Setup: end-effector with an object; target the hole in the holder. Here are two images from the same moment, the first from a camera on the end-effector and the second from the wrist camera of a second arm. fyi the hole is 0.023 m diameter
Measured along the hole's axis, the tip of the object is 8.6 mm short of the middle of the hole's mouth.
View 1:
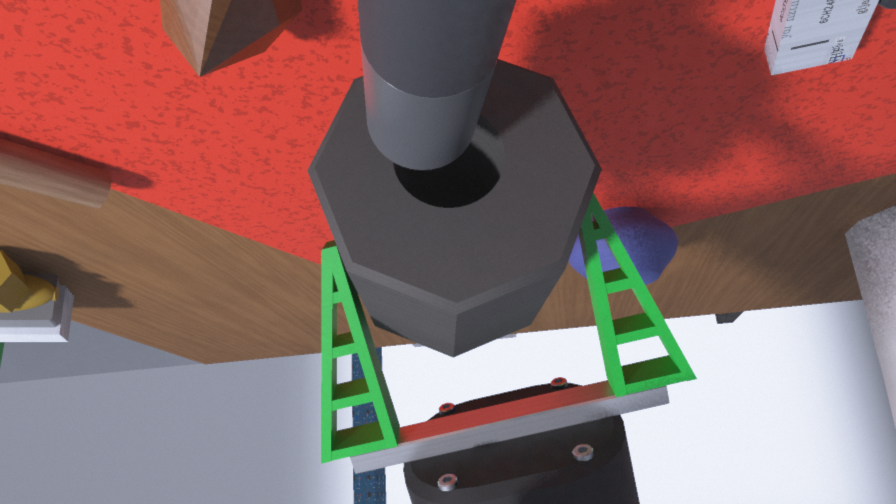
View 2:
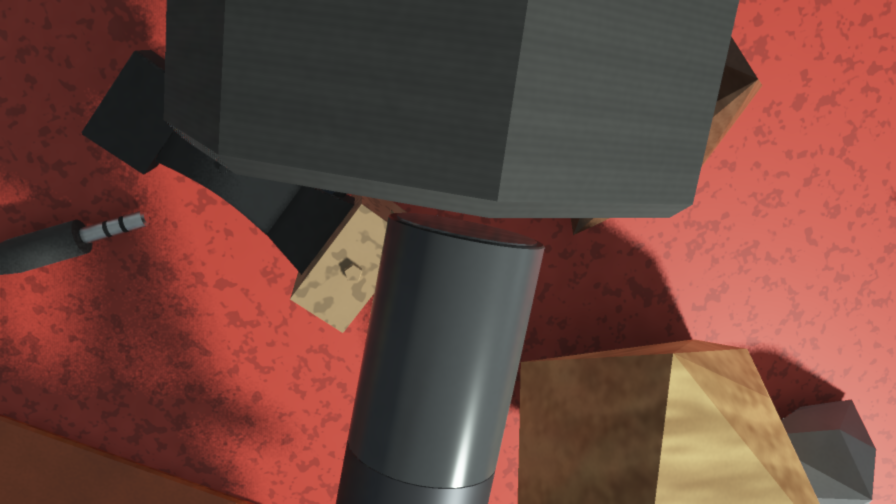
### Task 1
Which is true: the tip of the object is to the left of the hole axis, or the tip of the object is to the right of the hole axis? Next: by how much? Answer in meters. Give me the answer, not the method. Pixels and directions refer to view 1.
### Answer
left, 0.005 m

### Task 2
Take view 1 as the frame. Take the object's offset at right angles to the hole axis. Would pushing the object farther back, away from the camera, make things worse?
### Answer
Yes

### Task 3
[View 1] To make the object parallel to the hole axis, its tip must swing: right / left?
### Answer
right

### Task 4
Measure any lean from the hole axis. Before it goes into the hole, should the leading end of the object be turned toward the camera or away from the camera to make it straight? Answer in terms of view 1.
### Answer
toward

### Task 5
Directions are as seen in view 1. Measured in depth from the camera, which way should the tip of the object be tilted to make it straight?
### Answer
Toward the camera
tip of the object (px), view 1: [421, 119]
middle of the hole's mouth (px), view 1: [448, 155]
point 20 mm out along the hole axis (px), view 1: [449, 105]
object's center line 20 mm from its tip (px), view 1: [427, 69]
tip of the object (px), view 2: [467, 227]
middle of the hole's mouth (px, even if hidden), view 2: [440, 163]
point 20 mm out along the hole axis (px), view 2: [421, 315]
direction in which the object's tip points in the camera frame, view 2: [0.19, -0.97, -0.14]
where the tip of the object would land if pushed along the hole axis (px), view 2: [476, 163]
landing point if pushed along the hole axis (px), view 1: [422, 139]
